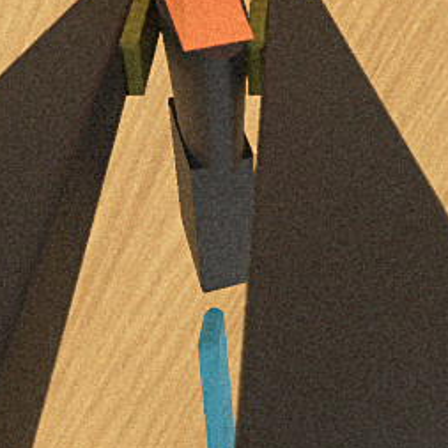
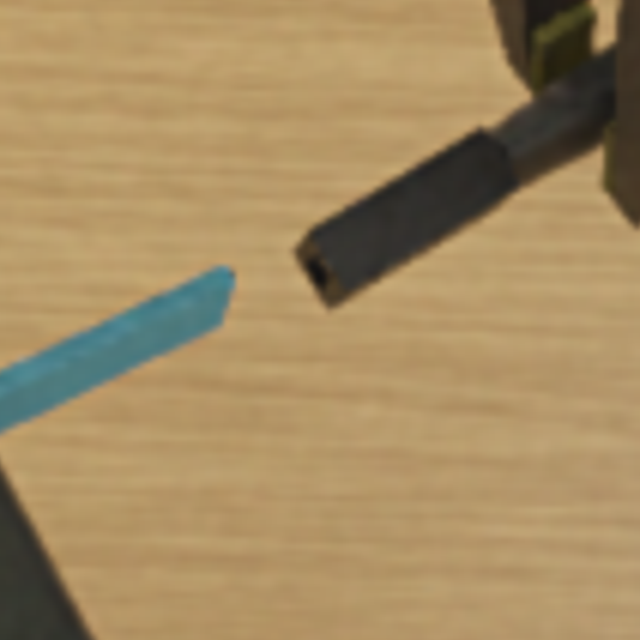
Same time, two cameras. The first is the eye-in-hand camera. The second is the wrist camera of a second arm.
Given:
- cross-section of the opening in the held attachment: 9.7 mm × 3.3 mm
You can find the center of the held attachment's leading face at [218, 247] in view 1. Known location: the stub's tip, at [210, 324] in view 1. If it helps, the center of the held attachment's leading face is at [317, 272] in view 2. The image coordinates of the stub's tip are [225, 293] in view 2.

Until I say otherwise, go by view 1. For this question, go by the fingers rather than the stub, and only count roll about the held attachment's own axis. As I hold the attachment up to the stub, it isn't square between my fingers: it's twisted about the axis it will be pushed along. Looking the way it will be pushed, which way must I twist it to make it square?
Clockwise
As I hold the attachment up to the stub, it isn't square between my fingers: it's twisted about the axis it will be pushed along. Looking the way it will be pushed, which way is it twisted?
Counterclockwise
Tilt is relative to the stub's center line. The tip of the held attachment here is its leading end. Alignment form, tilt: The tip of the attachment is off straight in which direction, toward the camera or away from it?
The tip is off straight by 19° away from the camera.
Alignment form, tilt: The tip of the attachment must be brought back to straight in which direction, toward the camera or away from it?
The tip must be brought back 19° toward the camera.
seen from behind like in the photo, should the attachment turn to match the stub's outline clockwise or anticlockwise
clockwise
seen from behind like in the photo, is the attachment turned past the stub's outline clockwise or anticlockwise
anticlockwise
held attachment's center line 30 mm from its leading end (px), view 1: [204, 65]
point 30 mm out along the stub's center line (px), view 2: [455, 180]
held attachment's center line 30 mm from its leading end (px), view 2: [561, 125]
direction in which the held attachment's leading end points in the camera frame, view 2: [-0.87, 0.50, -0.05]
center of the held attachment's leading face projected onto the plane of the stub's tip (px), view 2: [233, 314]
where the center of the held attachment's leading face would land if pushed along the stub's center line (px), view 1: [225, 317]
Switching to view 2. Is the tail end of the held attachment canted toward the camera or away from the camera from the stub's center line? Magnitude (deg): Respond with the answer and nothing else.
toward, 18°
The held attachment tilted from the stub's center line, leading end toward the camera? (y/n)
no
